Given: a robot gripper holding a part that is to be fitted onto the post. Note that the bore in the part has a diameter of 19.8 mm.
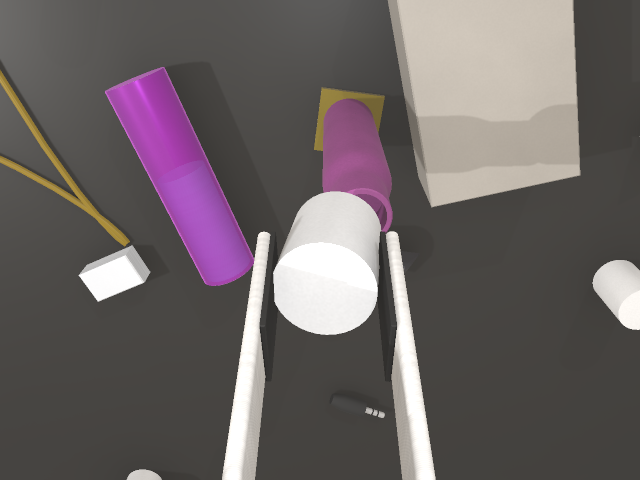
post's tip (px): (361, 217)
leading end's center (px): (337, 232)
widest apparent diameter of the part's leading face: 88 px
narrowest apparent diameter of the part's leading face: 79 px
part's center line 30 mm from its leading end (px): (324, 288)
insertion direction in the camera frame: [0.01, -0.44, 0.90]
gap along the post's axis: 17.1 mm
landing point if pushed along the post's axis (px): (336, 208)
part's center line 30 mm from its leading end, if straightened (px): (339, 288)
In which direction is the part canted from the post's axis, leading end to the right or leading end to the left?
right
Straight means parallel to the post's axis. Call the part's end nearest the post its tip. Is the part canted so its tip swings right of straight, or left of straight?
Right
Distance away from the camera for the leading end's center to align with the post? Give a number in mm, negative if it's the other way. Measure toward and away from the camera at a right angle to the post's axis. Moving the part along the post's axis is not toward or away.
3.9
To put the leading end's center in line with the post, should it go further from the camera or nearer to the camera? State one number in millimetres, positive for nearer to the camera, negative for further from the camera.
-3.9
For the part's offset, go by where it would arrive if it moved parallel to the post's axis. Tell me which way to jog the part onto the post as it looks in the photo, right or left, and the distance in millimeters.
Right, 7.5 millimeters
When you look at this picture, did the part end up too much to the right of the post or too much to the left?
left
